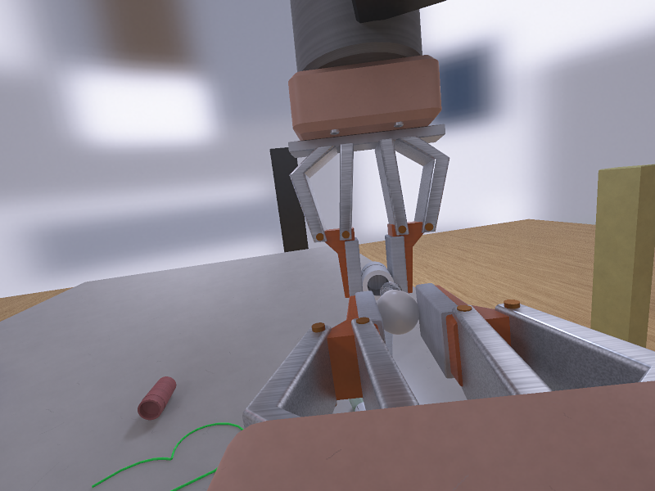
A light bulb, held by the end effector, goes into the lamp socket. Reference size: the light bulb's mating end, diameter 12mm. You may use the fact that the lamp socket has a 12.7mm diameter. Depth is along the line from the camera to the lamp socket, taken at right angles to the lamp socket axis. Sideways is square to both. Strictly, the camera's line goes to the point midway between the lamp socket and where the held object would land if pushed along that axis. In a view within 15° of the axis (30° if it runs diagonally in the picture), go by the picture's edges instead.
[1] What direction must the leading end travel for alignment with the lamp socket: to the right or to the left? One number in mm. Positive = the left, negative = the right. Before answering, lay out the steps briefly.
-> Leading end at (390, 291), lamp socket at (378, 285)
Gap along the axis ≈ 11.4 mm
Pushed straight in, it lands at (387, 285)
Its miss has a component of 8.5 px to the right
Scale that way ≈ 1.76 px/mm
Offset = 8.5 / 1.76 = 4.8 mm
Final answer: 4.8
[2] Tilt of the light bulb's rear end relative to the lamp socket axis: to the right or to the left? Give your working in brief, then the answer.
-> Leading end at (390, 291)
30 mm back along its center line: (398, 317)
If it were straight, that would be at (400, 313)
The difference has a component of 3.9 px to the left
At about 2.3 px/mm, that's 3.9 / 2.3 = 1.7 mm
Its rear end leans asin(1.7 / 30) = 3° that way, so its leading end points to the right
Final answer: Left
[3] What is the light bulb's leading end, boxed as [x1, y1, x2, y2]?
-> [379, 281, 401, 301]
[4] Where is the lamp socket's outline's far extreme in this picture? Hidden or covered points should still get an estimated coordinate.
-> (382, 295)
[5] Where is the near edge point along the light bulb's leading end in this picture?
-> (386, 282)
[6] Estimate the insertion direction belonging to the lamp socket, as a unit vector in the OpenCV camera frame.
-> [0.06, -0.17, 0.98]
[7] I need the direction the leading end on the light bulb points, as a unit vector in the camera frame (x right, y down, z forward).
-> [0.09, -0.22, 0.97]
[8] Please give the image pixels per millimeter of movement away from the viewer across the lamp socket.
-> 1.7
